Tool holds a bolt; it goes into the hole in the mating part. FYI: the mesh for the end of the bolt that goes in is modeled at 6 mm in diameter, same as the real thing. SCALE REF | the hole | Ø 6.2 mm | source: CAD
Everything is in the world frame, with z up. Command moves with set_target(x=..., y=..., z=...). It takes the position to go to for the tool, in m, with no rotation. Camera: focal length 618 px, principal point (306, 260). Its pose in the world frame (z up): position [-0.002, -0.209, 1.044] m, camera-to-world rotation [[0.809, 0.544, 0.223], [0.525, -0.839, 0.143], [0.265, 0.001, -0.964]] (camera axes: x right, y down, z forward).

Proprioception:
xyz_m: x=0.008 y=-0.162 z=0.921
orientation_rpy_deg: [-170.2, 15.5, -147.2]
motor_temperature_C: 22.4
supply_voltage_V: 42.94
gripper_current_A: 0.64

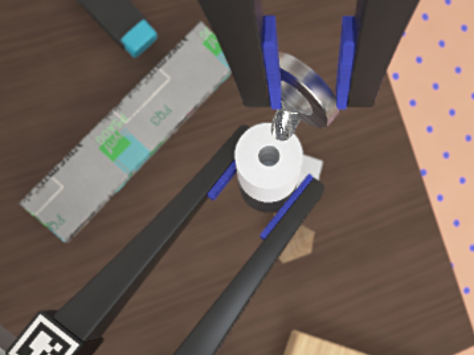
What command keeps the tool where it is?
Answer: set_target(x=0.008, y=-0.162, z=0.921)

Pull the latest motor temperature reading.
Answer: 22.4 C
